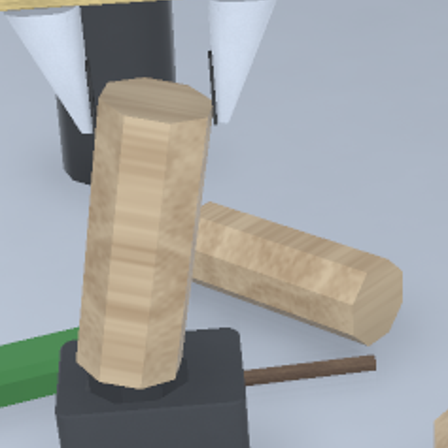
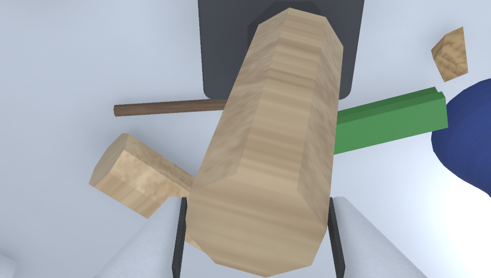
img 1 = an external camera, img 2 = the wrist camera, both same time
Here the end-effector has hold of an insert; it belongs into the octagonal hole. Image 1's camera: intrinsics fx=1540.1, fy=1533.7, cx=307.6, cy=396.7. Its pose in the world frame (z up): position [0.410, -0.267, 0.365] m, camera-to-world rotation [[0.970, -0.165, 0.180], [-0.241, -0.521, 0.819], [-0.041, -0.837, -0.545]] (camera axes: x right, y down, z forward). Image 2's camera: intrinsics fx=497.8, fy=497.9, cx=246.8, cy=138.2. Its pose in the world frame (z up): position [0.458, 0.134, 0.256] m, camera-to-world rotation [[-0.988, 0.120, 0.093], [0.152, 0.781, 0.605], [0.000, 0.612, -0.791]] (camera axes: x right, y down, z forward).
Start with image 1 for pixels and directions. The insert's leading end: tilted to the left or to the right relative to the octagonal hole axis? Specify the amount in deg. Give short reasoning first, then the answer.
Leading end at (129, 360)
50 mm back along its center line: (141, 245)
If it were straight, that would be at (115, 244)
The difference has a component of 26.1 px to the right
At about 2.74 px/mm, that's 26.1 / 2.74 = 9.5 mm
Its tail end leans asin(9.5 / 50) = 11° that way, so its leading end points to the left
Answer: Left, 11 deg
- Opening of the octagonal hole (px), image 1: (136, 374)
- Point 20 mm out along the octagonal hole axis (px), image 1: (131, 330)
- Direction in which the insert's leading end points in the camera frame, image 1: [-0.15, 0.84, 0.53]
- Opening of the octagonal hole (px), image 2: (290, 42)
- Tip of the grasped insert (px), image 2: (296, 51)
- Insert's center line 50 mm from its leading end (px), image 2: (280, 114)
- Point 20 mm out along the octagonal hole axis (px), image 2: (294, 64)
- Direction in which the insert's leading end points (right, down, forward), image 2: [0.19, -0.60, 0.78]
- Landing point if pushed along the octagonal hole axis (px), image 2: (295, 45)
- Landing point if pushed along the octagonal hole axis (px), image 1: (131, 373)
